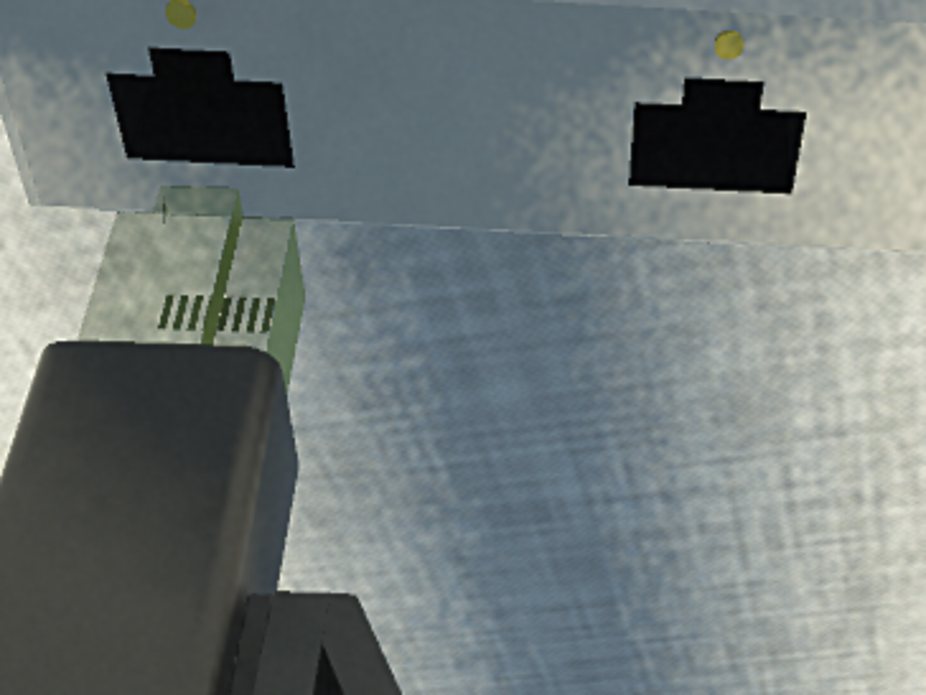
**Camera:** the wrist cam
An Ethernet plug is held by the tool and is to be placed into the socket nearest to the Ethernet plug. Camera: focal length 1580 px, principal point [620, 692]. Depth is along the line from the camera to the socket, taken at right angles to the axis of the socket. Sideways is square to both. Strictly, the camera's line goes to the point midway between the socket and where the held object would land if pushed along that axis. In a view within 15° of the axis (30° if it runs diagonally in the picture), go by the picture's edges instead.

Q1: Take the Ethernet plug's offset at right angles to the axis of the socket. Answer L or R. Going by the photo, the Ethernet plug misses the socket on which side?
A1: R

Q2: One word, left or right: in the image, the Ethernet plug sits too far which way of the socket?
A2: right

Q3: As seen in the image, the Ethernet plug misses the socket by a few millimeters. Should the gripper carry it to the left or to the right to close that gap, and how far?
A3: To the left, 2.7 mm

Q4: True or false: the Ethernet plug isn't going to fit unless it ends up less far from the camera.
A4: True

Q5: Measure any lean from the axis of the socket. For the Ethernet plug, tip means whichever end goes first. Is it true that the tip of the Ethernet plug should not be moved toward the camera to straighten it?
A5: No

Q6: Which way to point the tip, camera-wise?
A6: Toward the camera.

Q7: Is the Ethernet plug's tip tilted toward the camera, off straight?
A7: No.
